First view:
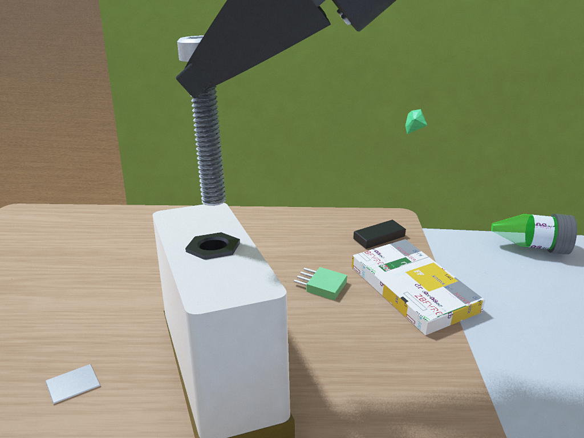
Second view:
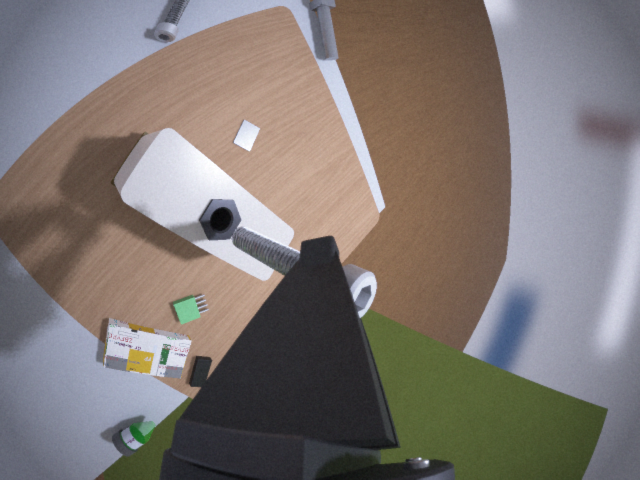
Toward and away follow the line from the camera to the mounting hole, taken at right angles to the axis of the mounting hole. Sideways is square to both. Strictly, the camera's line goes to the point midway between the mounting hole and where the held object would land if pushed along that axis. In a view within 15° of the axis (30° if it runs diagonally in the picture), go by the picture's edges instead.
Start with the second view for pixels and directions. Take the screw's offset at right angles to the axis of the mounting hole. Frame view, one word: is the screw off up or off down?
down
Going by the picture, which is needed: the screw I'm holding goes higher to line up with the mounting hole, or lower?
higher
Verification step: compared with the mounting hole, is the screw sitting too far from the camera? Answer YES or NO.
YES
